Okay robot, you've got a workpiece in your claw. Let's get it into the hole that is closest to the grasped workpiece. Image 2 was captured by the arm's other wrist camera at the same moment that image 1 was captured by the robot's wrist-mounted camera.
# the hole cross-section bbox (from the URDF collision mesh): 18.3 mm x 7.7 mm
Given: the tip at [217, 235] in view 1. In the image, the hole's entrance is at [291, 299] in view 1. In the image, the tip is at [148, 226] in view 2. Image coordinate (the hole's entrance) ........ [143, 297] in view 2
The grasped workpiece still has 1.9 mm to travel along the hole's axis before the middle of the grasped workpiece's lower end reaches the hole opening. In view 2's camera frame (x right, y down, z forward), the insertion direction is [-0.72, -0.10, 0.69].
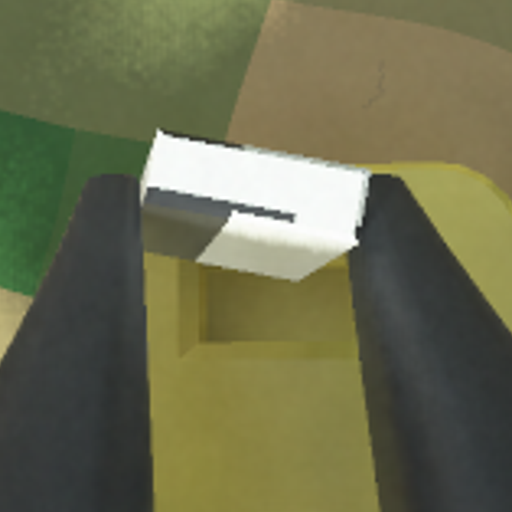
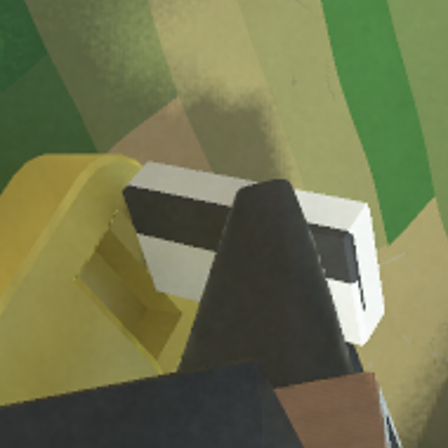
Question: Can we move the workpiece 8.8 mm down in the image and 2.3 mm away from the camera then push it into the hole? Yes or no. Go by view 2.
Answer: No. Swing the workpiece's tail end 7° up in the image and 11° toward the camera, pivoting on its tip. Roll it 11° counterclockwise, as seen from its tail end. Then make that move, and slide it straight in.
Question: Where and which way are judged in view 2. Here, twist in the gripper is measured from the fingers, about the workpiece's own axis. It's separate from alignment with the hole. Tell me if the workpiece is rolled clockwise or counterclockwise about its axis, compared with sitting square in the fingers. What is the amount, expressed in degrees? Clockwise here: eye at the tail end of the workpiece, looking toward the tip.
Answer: Clockwise, 11°
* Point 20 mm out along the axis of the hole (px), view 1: [274, 278]
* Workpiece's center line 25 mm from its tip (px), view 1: [251, 194]
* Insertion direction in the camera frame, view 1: [0.22, 0.11, 0.97]
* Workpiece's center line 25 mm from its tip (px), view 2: [332, 269]
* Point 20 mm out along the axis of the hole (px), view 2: [269, 313]
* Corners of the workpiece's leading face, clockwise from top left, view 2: [142, 166], [173, 259], [154, 283], [121, 191]
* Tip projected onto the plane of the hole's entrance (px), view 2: [137, 226]
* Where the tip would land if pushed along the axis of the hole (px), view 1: [219, 238]
